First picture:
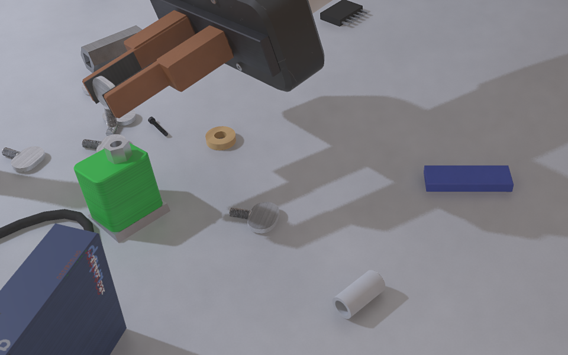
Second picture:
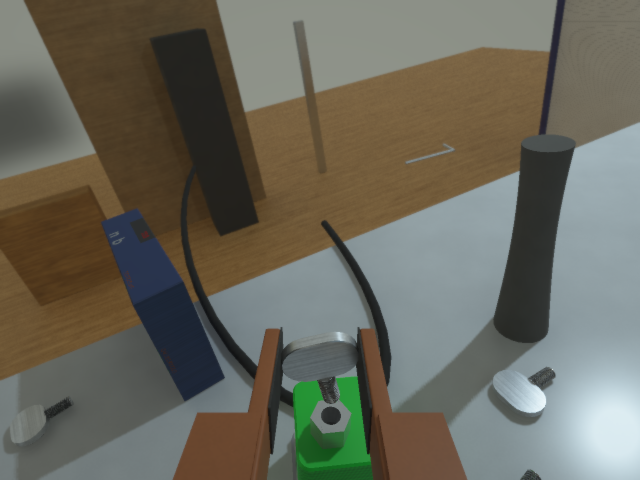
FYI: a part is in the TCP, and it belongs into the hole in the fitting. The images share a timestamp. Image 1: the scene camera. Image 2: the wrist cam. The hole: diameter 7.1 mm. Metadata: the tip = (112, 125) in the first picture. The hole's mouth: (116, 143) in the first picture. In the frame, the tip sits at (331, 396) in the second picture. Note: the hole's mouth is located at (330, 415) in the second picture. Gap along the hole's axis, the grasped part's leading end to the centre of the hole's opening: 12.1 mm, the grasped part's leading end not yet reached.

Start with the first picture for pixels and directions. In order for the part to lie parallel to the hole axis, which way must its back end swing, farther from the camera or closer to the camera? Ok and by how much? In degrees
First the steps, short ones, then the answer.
Tip at (112, 125)
20 mm back along its center line: (107, 95)
If it were straight, that would be at (101, 93)
The difference has a component of 2.3 px closer to the camera
At about 0.75 px/mm, that's 2.3 / 0.75 = 3.1 mm
Its back end leans asin(3.1 / 20) = 9° that way, so its tip points farther from the camera
Answer: 9 degrees farther
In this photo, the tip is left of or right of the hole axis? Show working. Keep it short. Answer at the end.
Tip at (112, 125), hole at (116, 143)
Gap along the axis ≈ 12.1 mm
Pushed straight in, it lands at (117, 143)
Its miss has a component of 2.1 px right
Scale that way ≈ 1.77 px/mm
Offset = 2.1 / 1.77 = 1.2 mm
Answer: Right
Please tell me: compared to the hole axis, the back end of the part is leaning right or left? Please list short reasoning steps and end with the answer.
Tip at (112, 125)
20 mm back along its center line: (107, 95)
If it were straight, that would be at (101, 93)
The difference has a component of 5.0 px right
At about 1.85 px/mm, that's 5.0 / 1.85 = 2.7 mm
Its back end leans asin(2.7 / 20) = 8° that way, so its tip points left
Answer: Right
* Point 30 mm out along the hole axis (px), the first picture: (101, 98)
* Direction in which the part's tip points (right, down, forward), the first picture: [-0.03, 0.77, 0.64]
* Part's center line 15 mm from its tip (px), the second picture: (323, 369)
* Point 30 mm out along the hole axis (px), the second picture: (332, 355)
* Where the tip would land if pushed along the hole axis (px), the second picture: (331, 418)
